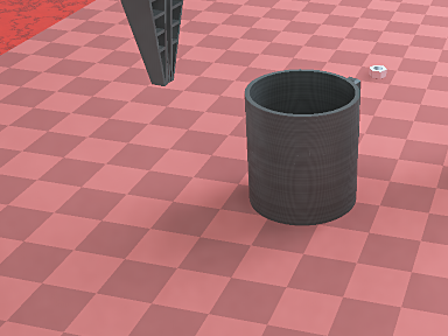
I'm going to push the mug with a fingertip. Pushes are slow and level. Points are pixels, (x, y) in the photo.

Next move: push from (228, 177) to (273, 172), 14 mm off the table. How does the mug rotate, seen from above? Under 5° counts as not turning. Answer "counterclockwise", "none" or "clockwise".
clockwise
